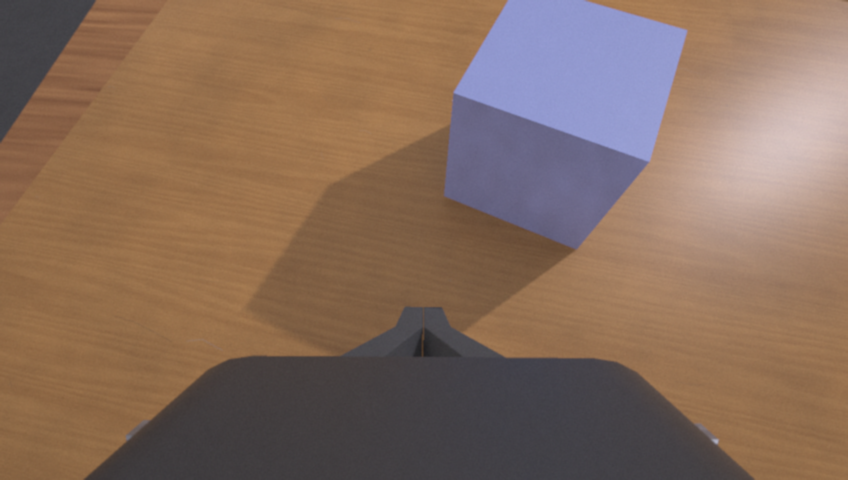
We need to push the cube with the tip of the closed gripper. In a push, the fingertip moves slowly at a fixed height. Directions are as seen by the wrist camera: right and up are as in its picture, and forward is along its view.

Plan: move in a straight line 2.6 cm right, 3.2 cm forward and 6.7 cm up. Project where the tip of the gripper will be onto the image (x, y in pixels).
(481, 164)

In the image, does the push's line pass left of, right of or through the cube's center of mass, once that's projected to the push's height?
Left of it

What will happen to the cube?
It slides, and turns clockwise by about 20° (seen from above).

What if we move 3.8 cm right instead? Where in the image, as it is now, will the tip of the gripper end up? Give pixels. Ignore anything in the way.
(525, 330)

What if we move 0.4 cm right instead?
(434, 330)

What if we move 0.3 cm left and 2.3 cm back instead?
(412, 346)
